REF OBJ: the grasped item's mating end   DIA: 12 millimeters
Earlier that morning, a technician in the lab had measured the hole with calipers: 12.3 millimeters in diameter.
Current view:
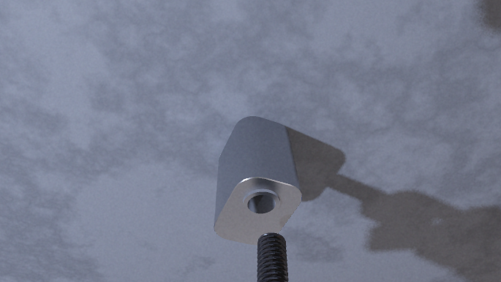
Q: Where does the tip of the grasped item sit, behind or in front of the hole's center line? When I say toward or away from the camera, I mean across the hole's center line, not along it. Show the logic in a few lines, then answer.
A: Tip at x=271, y=241, hole at x=261, y=204
Gap along the axis ≈ 11.8 mm
Pushed straight in, it lands at x=269, y=216
Its miss has a component of 12.9 px away from the viewer
Scale that way ≈ 1.48 px/mm
Offset = 12.9 / 1.48 = 8.7 mm
Final answer: behind
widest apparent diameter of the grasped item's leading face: 28 px
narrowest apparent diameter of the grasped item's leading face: 18 px
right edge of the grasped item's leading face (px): x=285, y=240
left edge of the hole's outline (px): x=247, y=205
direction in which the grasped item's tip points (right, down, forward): [0.03, -0.46, 0.89]
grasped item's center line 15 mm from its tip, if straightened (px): x=275, y=278
